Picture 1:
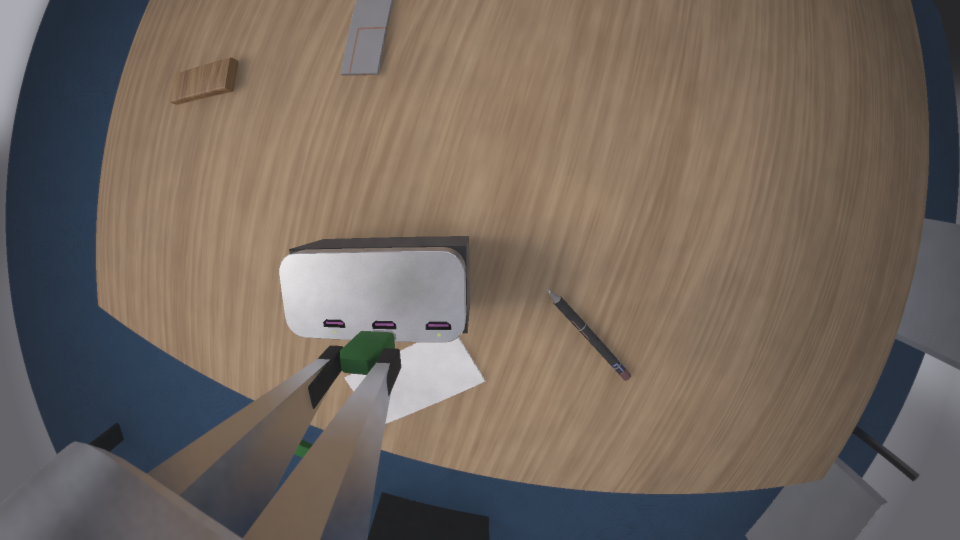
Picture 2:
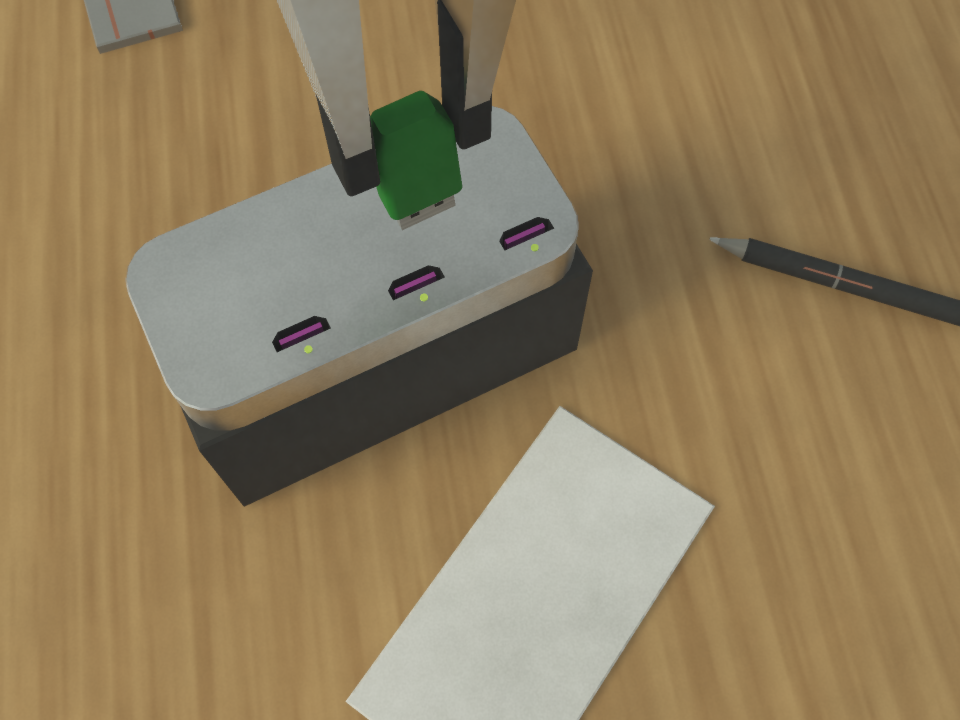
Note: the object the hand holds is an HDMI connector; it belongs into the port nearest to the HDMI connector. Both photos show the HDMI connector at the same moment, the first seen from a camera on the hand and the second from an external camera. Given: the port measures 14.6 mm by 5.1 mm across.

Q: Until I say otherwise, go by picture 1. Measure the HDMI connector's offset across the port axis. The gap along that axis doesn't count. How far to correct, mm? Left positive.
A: 6.1 mm
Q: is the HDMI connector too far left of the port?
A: no
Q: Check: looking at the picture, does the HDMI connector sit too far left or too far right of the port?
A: Too far right
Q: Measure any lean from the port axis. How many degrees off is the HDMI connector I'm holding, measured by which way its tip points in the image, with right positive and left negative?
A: 3°
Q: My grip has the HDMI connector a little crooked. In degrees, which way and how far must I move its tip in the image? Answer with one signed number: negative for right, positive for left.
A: 3°
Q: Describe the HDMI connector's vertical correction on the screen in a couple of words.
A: Move it down
